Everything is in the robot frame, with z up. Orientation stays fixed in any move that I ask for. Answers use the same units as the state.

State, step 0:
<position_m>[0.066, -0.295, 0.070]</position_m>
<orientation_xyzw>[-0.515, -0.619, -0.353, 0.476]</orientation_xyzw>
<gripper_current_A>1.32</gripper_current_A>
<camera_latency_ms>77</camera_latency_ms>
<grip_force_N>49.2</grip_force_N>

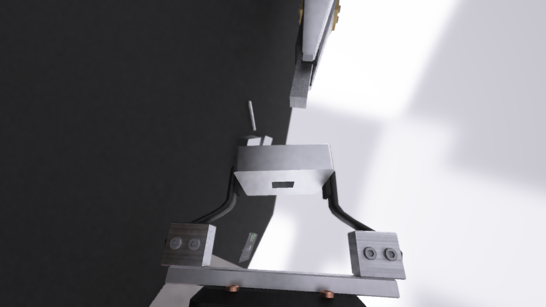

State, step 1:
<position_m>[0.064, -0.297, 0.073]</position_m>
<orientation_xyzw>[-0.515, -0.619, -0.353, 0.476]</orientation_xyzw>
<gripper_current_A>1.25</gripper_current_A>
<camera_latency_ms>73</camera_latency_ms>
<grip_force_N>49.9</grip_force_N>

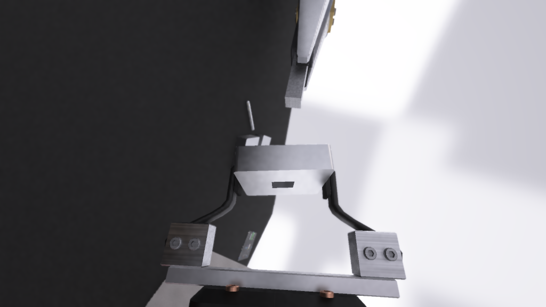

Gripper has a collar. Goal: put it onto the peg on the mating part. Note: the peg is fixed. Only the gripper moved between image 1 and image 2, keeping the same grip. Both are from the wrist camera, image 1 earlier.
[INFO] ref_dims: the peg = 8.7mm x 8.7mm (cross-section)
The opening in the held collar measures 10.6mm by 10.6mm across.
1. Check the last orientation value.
[-0.515, -0.619, -0.353, 0.476]
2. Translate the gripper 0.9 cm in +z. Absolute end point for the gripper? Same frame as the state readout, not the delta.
[0.064, -0.297, 0.082]
